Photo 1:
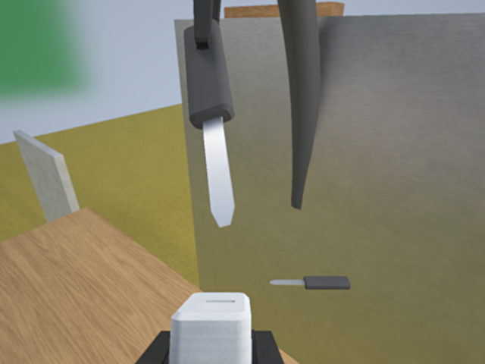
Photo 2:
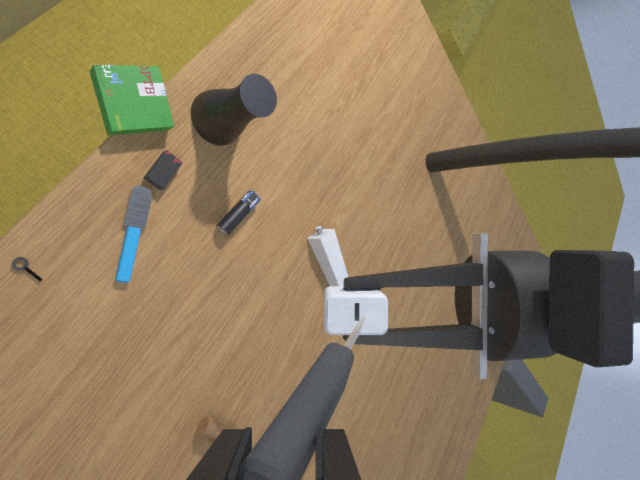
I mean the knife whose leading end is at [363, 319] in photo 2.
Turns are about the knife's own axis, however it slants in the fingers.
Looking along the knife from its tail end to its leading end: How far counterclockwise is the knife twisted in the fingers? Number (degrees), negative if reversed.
-15
